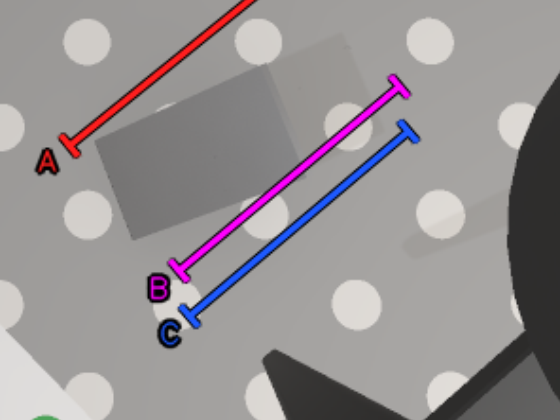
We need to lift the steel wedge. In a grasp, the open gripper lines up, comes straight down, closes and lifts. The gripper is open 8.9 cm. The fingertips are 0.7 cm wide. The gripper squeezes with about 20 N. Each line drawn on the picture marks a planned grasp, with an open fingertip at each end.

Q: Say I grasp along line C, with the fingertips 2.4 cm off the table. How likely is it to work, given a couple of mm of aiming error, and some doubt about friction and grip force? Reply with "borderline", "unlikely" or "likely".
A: unlikely
